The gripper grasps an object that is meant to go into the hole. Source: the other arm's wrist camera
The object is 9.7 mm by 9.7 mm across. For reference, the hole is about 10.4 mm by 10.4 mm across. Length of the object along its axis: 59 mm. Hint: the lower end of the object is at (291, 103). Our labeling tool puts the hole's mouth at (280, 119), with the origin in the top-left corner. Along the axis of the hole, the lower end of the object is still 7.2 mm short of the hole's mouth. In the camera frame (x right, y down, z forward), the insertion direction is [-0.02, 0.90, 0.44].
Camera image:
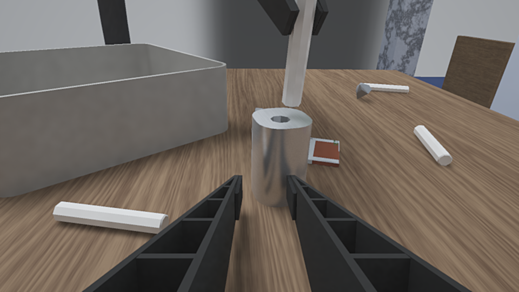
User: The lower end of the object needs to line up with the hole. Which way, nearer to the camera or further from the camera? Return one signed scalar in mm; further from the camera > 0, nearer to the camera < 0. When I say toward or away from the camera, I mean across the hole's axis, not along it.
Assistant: -6.4

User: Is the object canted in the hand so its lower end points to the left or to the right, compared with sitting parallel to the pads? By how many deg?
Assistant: Right, 1°

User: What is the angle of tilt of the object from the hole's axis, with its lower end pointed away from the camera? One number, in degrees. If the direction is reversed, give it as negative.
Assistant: 9
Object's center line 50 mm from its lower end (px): (304, 5)
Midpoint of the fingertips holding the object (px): (305, 23)
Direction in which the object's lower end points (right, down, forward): [-0.06, 0.82, 0.58]
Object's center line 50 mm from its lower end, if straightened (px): (298, 3)
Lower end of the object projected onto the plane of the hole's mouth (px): (290, 115)
